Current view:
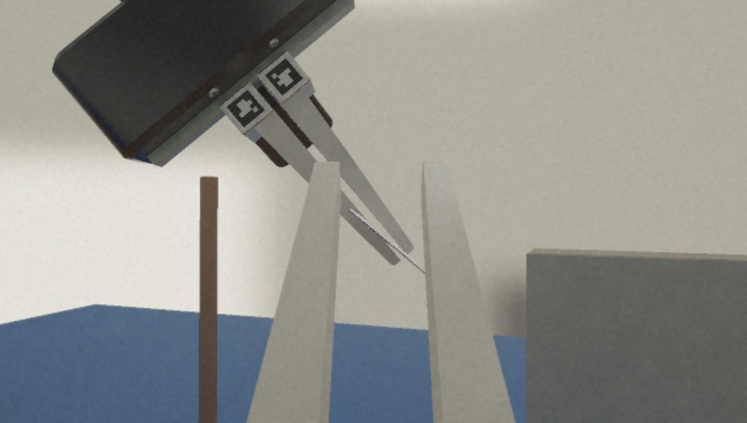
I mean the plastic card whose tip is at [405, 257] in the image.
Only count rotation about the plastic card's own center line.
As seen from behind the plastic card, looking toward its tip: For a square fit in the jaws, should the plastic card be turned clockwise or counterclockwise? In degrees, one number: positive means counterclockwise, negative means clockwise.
10.1

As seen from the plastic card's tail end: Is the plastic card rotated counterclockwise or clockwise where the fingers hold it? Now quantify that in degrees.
10.1 deg clockwise

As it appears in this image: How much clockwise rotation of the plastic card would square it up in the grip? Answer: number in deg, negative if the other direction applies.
10.1
